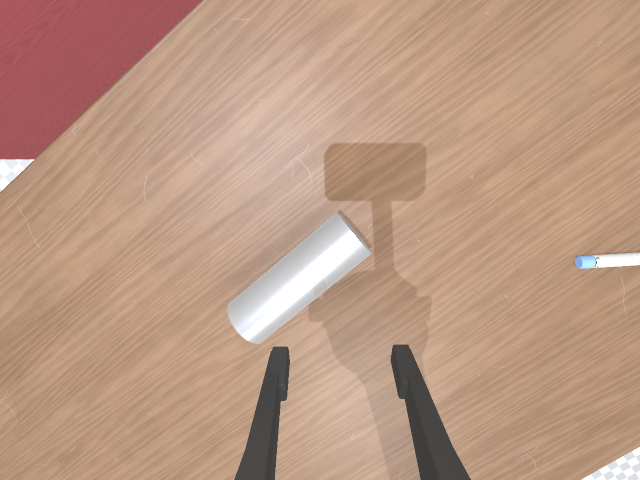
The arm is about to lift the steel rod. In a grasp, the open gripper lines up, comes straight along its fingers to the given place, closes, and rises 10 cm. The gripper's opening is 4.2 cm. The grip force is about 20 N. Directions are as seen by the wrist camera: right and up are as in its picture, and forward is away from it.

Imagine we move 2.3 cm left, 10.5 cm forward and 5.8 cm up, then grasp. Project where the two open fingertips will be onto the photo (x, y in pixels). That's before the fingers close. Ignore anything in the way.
(271, 225) and (328, 223)

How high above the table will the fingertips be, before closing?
2.9 cm

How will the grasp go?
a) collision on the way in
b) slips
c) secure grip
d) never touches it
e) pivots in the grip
a

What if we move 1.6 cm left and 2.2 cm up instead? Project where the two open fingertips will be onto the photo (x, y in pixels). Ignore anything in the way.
(250, 299) and (351, 297)

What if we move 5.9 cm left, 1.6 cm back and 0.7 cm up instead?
(124, 350) and (239, 348)
